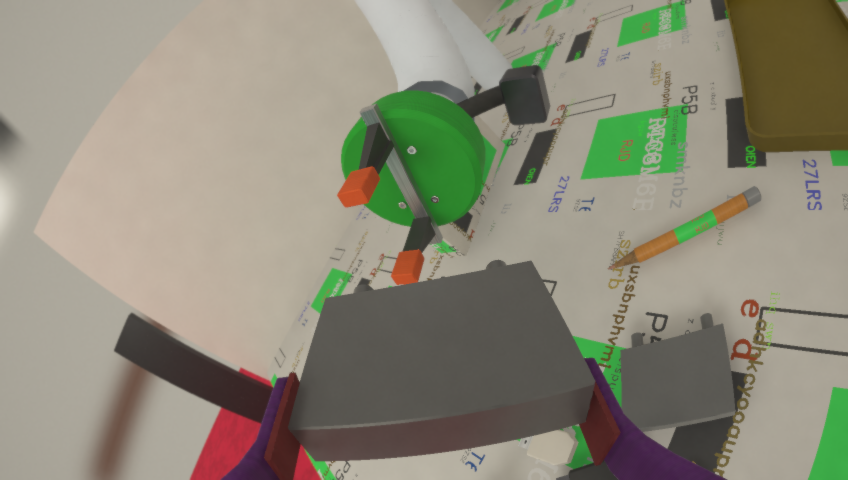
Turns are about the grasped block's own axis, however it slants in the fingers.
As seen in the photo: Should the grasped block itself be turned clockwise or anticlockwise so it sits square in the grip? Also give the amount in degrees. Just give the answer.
Clockwise, 9°
